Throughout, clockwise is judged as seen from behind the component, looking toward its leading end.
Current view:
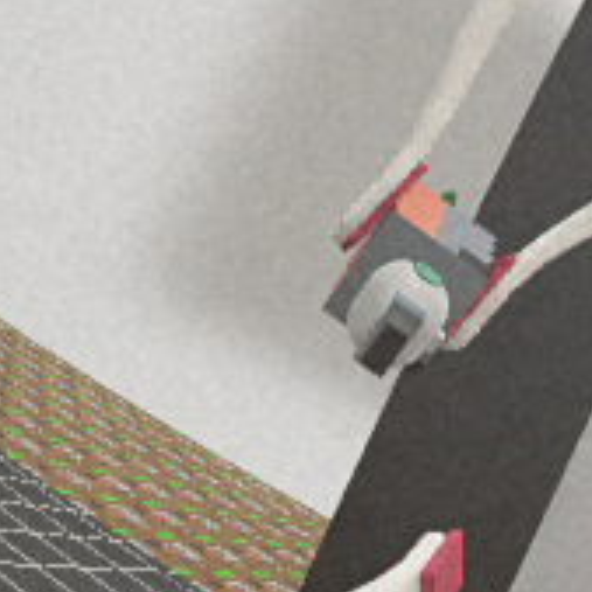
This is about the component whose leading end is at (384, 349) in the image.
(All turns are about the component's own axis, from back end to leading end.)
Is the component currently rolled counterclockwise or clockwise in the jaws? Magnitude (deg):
clockwise, 10°

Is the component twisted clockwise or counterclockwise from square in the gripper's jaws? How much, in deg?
clockwise, 10°
